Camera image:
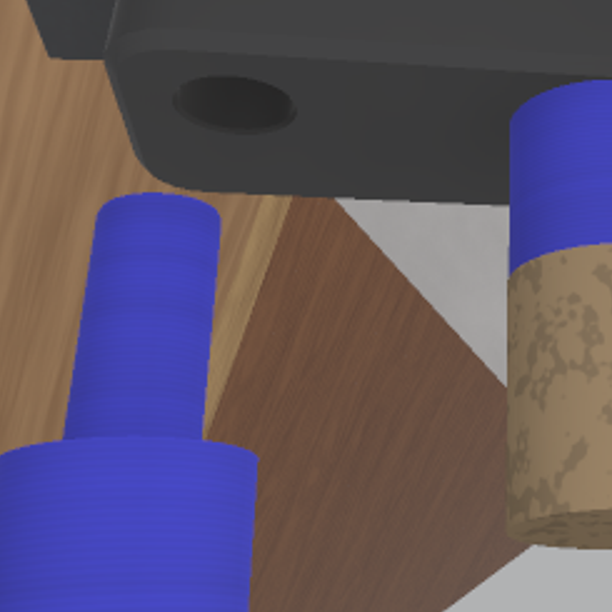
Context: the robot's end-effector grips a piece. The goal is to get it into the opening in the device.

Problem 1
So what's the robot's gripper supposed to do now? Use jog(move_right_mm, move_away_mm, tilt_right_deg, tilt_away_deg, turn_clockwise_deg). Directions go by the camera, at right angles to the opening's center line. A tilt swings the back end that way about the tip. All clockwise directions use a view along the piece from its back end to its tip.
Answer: jog(4.0, 1.6, -3, -1, 0)
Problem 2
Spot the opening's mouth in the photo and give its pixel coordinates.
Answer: (235, 106)
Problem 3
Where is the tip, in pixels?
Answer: (160, 214)
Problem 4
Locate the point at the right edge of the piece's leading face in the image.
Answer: (218, 217)
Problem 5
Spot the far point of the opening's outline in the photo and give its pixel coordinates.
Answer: (230, 131)
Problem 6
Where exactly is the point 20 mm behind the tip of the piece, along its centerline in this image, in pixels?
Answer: (123, 520)
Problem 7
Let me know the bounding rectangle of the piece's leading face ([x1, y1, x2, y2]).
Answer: [100, 192, 219, 234]
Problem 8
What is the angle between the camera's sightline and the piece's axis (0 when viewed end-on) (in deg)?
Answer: 68.6°
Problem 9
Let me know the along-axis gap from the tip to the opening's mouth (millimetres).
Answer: 10.2 mm
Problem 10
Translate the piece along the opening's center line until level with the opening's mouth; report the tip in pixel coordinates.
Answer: (183, 89)
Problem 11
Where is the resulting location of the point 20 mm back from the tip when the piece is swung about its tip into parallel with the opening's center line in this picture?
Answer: (104, 519)
